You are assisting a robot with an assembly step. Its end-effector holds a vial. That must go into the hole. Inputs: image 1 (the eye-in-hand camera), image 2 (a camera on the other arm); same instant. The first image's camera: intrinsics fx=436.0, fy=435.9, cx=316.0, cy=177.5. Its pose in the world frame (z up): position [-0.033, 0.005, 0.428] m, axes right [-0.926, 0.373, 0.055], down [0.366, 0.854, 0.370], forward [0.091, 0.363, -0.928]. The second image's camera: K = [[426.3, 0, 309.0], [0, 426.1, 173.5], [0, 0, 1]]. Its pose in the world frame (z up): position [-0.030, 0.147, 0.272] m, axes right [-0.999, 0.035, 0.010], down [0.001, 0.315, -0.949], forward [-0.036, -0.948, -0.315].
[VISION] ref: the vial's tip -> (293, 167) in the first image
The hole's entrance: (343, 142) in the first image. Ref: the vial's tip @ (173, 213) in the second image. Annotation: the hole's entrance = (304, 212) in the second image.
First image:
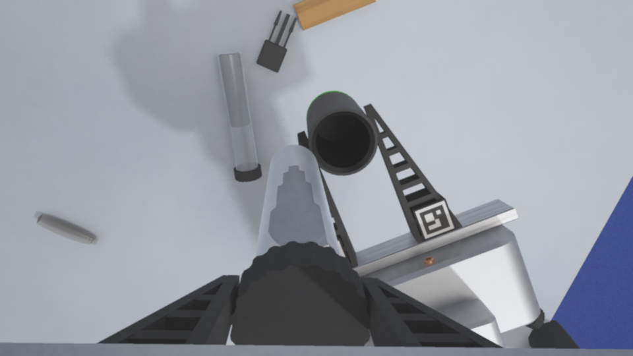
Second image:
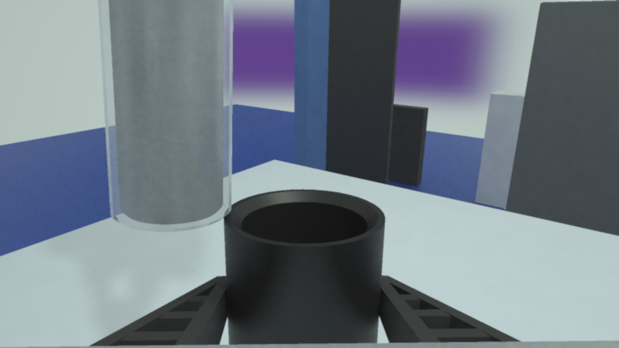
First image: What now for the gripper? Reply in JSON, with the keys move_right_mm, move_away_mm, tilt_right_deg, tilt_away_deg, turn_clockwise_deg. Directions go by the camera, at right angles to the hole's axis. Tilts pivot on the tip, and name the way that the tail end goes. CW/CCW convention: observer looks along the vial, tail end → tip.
{"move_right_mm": 24.3, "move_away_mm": -7.6, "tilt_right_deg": -2, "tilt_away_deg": 2, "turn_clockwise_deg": 0}
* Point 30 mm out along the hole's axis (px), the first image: (350, 161)
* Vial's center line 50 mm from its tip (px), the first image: (295, 203)
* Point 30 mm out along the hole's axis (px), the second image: (306, 57)
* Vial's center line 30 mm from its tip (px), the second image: (169, 52)
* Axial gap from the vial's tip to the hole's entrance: 0.6 mm
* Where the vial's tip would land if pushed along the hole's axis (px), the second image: (173, 216)
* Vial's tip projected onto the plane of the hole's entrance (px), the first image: (293, 167)
